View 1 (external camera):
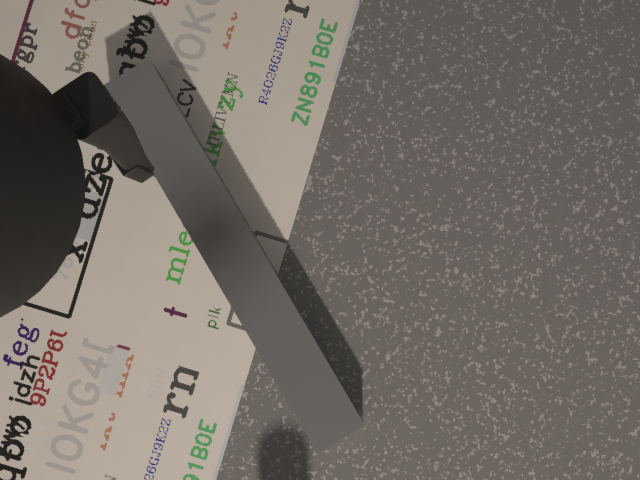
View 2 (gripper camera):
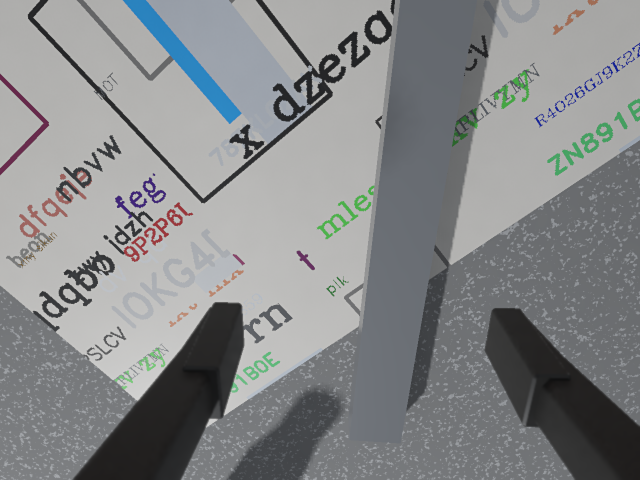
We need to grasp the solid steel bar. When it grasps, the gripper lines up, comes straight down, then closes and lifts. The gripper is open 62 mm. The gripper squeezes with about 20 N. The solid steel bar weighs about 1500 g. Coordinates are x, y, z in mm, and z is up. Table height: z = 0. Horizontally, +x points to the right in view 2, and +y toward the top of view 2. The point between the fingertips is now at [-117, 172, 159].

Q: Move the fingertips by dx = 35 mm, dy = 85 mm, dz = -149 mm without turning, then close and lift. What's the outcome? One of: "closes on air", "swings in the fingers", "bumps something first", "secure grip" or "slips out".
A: swings in the fingers
